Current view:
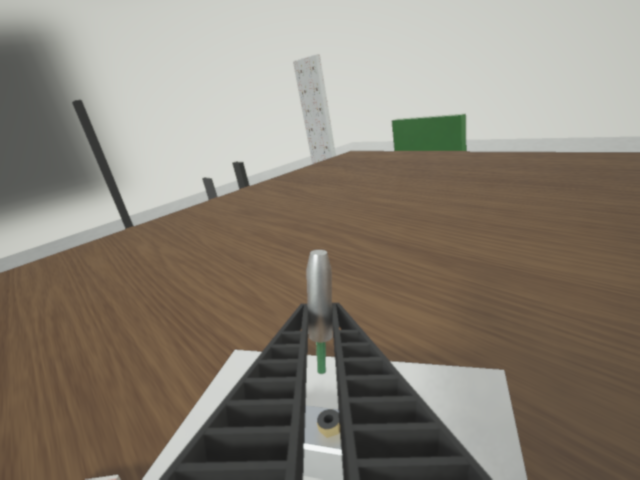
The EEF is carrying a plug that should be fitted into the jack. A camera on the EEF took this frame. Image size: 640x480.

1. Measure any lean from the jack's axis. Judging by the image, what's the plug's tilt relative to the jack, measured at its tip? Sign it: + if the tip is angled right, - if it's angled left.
-10°
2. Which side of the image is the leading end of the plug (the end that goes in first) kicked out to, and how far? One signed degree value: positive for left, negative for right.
10°
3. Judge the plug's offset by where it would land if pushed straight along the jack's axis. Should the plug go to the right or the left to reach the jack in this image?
The left
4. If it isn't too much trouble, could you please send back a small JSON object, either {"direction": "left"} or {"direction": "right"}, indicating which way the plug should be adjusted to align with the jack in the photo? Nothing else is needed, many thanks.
{"direction": "left"}
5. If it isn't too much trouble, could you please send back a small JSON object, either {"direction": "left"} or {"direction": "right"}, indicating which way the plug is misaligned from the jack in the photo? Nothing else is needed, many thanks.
{"direction": "right"}
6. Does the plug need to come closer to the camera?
Yes.
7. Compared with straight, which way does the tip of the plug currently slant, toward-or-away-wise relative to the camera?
Toward the camera
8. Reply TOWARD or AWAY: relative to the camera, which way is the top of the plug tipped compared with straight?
AWAY
